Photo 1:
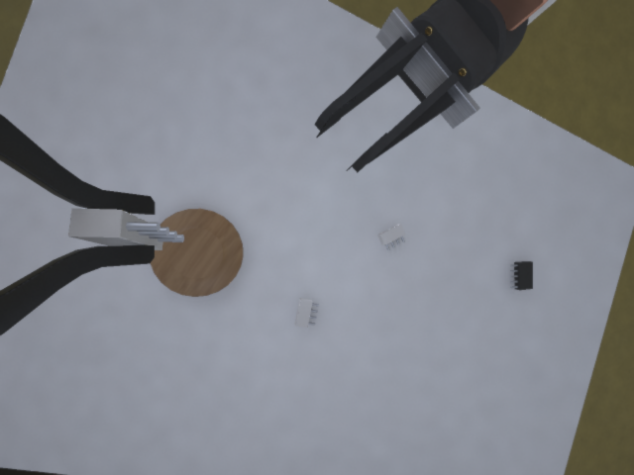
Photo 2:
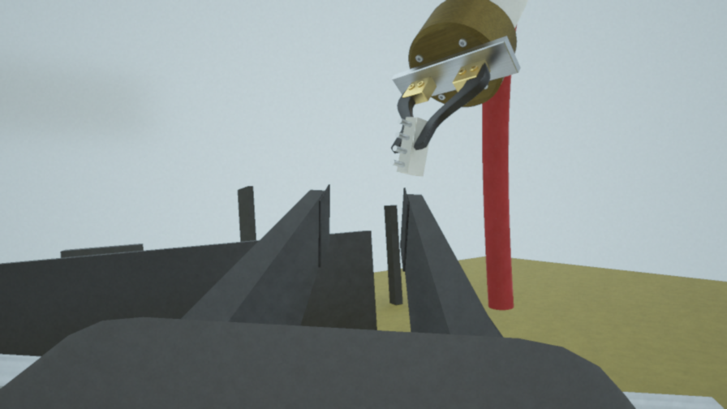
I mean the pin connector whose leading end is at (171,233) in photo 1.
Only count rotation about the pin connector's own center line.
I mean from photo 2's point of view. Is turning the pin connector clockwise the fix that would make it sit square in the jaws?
no
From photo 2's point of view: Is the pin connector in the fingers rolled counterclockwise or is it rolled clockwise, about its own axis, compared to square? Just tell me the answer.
clockwise
